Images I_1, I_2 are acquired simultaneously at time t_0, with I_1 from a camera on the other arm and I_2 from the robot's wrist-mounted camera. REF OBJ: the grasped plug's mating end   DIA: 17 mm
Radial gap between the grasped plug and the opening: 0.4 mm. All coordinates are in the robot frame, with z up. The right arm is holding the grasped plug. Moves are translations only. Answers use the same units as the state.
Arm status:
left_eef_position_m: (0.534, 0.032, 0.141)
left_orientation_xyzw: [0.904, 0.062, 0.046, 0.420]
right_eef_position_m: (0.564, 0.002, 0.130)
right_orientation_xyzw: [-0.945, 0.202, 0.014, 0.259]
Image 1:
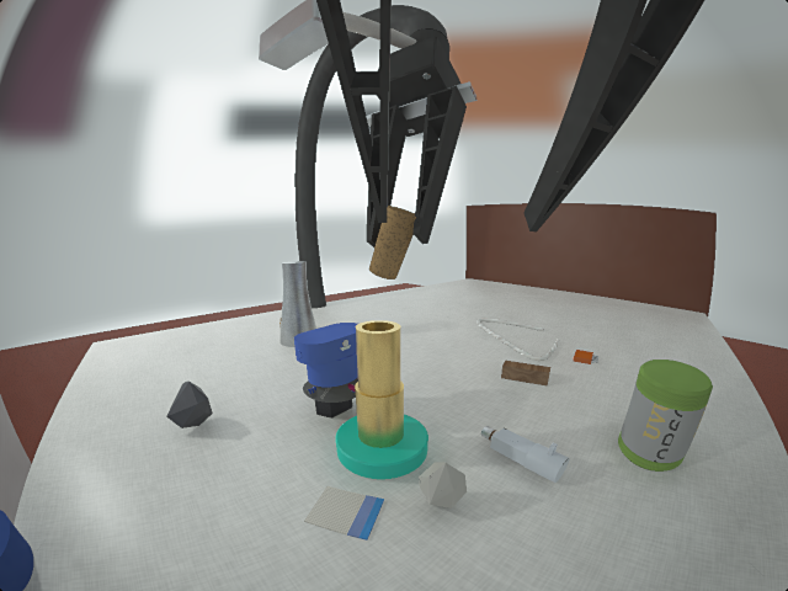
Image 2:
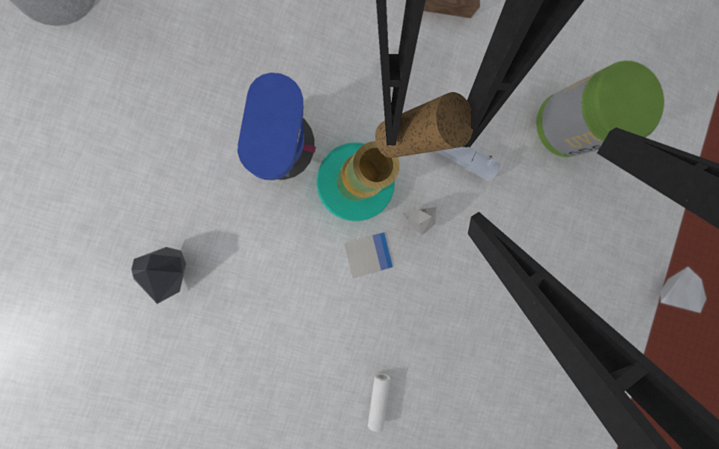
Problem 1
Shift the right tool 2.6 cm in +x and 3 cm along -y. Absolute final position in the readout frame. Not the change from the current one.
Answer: (0.590, -0.028, 0.130)
